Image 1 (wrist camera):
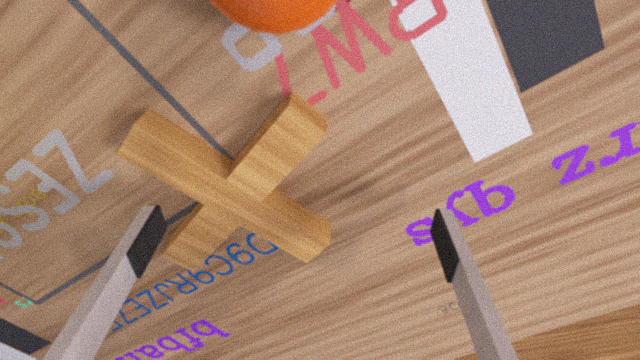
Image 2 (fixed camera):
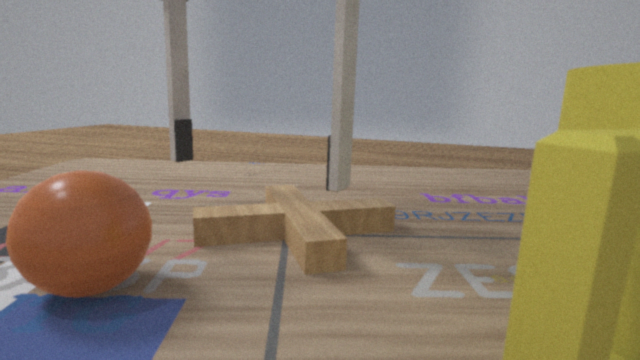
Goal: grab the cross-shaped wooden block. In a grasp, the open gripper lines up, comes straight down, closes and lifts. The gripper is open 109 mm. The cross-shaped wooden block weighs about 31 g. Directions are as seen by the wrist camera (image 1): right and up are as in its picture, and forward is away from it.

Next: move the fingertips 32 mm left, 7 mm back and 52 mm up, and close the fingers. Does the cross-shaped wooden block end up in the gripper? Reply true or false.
false

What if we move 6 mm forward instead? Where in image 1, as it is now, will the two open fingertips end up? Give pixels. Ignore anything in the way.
(170, 214) and (427, 218)

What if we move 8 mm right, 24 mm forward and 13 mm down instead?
(203, 238) and (434, 242)

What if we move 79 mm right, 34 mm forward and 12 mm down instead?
(351, 232) and (568, 235)
